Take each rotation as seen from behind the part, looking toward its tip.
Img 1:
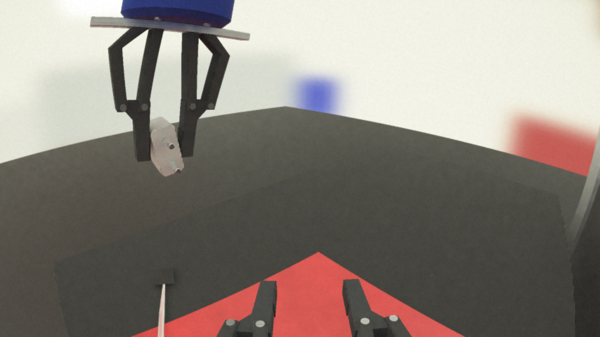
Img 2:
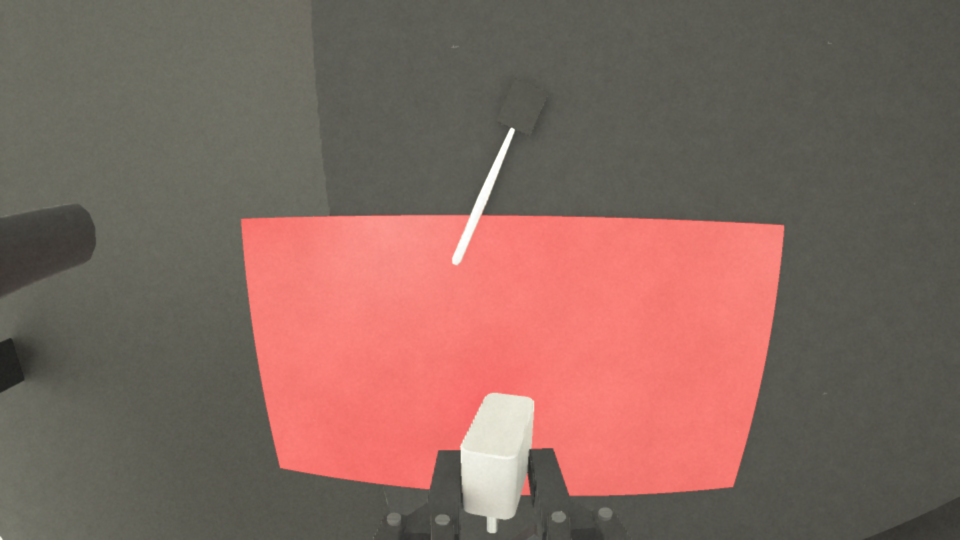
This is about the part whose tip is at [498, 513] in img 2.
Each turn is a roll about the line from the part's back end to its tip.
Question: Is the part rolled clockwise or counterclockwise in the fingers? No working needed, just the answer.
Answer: Clockwise

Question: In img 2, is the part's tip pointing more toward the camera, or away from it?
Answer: Away
